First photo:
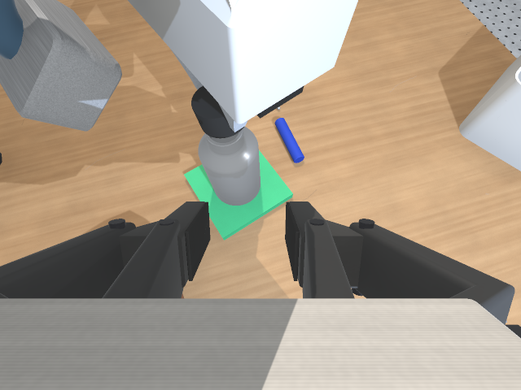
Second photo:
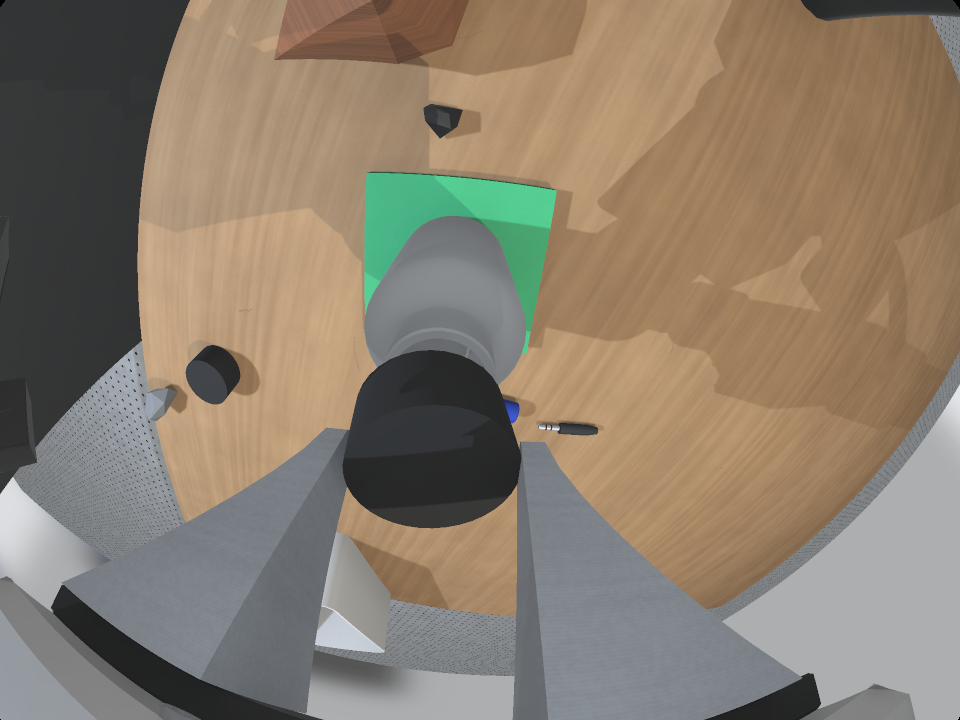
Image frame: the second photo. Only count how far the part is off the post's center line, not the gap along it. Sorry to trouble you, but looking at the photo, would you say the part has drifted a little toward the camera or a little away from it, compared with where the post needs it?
away
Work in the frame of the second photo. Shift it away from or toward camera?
Toward
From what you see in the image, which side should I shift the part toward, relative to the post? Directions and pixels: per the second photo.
The right
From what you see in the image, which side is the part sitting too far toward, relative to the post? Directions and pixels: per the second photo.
The left
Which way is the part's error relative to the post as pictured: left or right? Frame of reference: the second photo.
Left
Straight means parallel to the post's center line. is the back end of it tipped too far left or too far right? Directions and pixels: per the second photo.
right
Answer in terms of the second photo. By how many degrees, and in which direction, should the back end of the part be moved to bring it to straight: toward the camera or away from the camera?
3°, away from the camera
